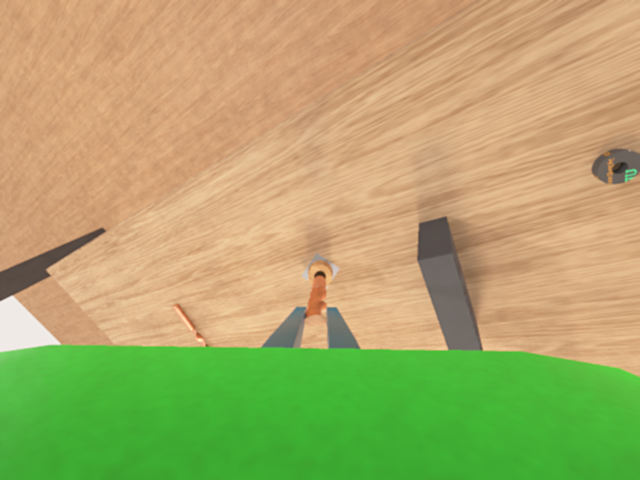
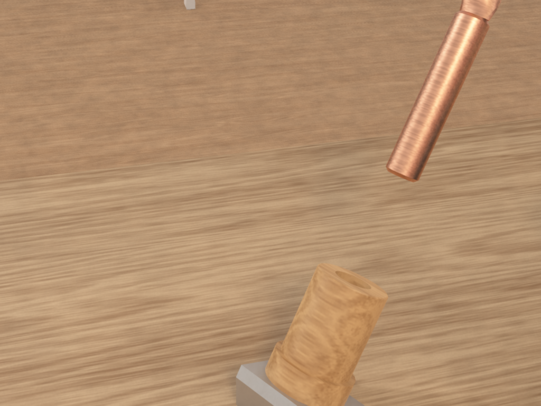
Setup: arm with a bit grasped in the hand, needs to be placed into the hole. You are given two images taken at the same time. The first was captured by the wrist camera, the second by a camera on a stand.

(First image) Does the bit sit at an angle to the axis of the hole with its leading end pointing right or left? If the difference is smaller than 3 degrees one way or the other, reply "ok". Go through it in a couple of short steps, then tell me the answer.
Leading end at [319, 282]
50 mm back along its center line: [318, 292]
If it were straight, that would be at [318, 292]
The difference has a component of 0.0 px left
At about 1.33 px/mm, that's 0.0 / 1.33 = 0.0 mm
Its back end leans asin(0.0 / 50) = 0° that way
Final answer: ok

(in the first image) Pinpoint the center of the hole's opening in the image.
[320, 276]

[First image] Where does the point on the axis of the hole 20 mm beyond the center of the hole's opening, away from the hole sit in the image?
[319, 279]

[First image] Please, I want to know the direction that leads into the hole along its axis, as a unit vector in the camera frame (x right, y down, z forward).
[0.01, 0.00, 1.00]

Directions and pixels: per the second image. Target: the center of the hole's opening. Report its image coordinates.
[353, 280]

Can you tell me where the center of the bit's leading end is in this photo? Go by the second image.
[400, 176]

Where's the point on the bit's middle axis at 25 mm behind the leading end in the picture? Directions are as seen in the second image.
[432, 105]

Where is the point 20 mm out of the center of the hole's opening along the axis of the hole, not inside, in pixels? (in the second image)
[377, 226]

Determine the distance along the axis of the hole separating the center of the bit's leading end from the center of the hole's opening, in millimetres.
38.2

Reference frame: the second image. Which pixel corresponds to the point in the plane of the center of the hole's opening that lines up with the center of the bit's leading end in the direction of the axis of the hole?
[353, 280]

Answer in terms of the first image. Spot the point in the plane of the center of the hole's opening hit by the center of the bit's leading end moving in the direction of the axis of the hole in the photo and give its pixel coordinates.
[320, 276]
